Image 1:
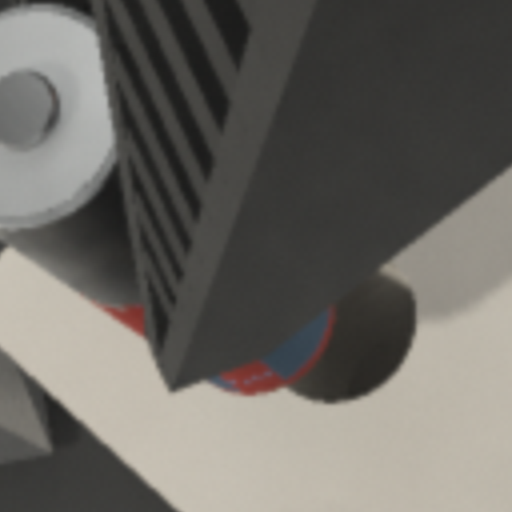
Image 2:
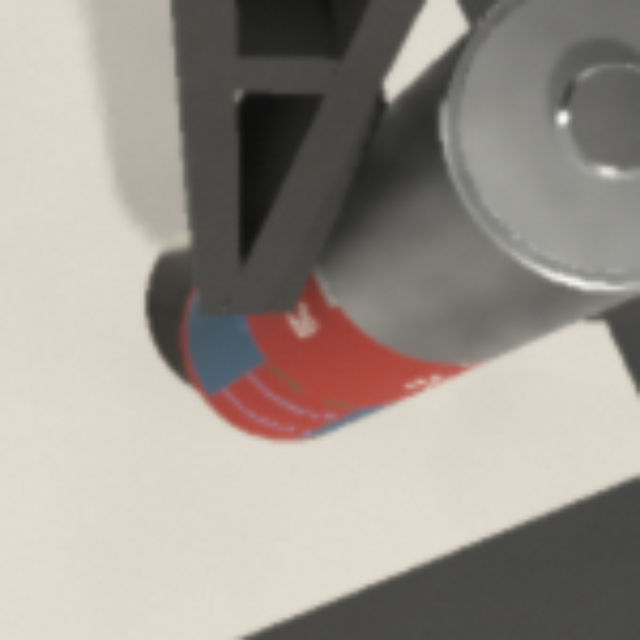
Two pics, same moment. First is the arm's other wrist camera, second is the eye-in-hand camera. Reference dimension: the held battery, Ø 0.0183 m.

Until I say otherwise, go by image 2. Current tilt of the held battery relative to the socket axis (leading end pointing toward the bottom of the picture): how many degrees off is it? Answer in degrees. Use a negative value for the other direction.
0
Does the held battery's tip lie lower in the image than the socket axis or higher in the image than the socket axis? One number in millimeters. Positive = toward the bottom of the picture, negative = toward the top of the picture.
6
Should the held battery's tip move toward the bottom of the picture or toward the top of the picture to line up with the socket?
up
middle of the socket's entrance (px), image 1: (336,323)
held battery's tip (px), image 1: (255,315)
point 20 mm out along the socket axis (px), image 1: (292,279)
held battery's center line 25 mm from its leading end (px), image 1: (185,254)
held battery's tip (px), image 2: (283,340)
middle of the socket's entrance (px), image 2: (244,306)
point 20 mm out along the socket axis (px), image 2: (303,259)
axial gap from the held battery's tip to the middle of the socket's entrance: 15 mm
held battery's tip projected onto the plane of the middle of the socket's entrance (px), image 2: (241,368)
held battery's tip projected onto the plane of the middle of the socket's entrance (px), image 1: (290,345)
